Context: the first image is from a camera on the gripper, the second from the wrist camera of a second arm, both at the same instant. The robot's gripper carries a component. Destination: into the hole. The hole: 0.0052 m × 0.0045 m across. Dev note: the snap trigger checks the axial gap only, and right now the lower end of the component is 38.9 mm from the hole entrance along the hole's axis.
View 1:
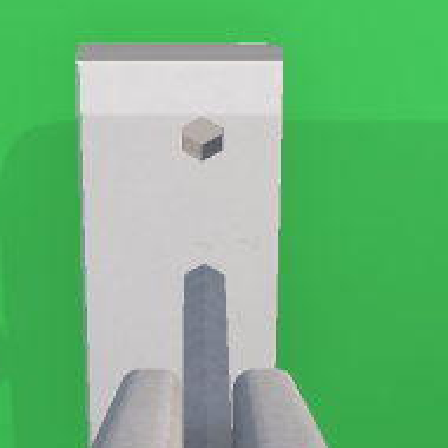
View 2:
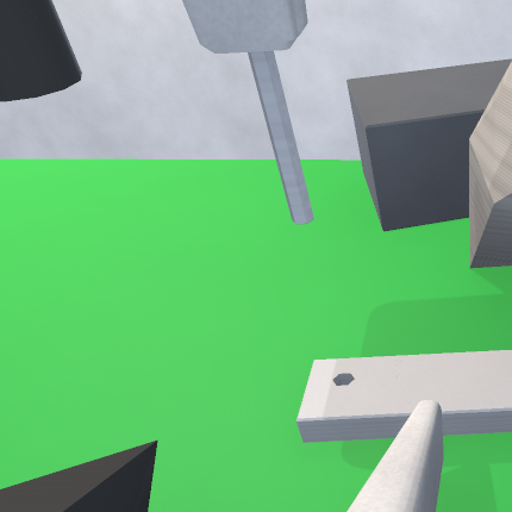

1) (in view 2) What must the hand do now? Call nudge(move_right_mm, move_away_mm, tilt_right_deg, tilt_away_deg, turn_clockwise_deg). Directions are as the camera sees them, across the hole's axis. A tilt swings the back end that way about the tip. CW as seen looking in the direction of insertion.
nudge(0.0, 0.0, 0, 0, 0)
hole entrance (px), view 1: (201, 138)
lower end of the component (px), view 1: (204, 284)
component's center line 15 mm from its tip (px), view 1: (205, 357)
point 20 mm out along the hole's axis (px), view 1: (203, 207)
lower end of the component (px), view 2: (303, 220)
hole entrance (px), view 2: (343, 379)
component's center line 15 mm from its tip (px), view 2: (283, 141)
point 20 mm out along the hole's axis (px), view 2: (324, 304)
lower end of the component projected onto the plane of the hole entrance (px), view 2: (343, 379)
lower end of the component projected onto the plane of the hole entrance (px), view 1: (201, 138)
